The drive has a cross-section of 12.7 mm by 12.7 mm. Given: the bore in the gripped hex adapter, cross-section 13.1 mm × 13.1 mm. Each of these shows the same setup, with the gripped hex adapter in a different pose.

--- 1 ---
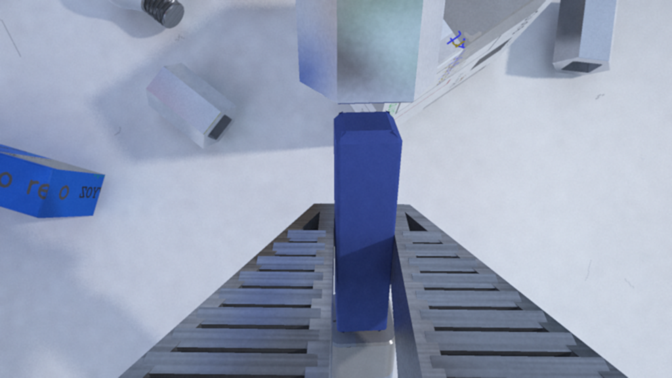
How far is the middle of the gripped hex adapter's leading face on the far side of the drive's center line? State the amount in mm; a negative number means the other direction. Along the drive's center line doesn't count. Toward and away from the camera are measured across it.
0

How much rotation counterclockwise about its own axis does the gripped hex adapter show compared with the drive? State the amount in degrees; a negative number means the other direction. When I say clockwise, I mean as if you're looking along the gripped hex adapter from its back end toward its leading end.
0

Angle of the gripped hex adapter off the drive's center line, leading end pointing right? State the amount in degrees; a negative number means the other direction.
0

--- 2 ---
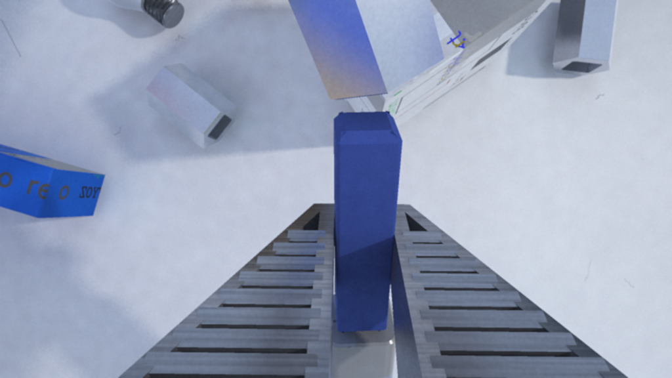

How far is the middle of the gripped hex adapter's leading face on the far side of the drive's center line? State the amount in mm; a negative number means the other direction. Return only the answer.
6

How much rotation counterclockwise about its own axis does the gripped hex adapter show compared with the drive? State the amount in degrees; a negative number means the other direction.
25

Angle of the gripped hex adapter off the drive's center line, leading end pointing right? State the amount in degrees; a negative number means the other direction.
21

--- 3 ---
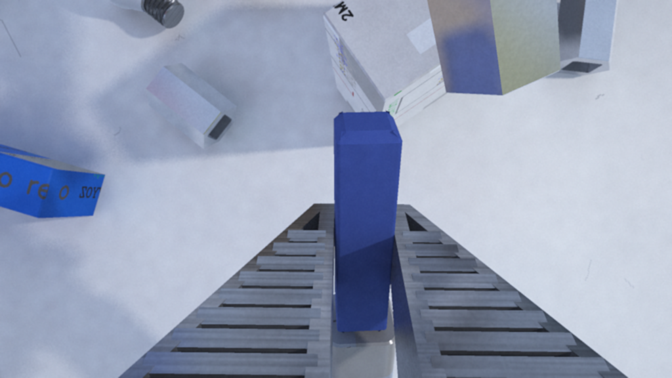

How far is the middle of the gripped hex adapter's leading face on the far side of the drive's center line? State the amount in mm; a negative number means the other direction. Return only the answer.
20

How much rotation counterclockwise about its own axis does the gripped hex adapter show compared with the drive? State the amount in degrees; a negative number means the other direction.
13

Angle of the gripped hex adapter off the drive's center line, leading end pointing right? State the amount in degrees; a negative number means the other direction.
17

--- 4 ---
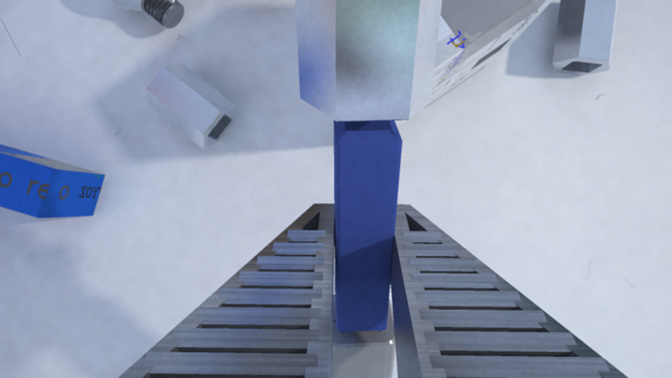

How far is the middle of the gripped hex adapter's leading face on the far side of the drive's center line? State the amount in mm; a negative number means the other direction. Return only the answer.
2

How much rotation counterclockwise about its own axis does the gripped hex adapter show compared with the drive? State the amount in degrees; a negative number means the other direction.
0

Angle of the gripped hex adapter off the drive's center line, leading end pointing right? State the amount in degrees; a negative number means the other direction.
0

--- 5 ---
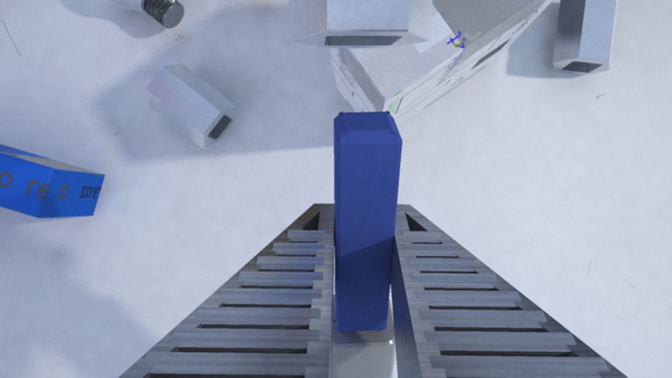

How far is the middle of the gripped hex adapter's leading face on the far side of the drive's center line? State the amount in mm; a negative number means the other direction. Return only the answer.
1

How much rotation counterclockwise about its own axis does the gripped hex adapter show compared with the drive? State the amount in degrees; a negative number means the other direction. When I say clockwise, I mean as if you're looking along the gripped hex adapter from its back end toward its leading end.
0

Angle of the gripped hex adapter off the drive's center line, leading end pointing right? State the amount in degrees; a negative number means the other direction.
1

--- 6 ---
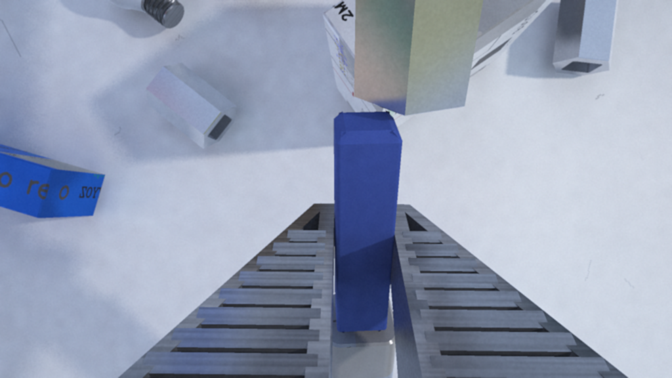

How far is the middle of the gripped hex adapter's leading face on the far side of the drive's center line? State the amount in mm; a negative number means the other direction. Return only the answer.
12

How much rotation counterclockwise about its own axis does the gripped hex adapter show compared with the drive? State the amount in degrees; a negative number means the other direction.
14
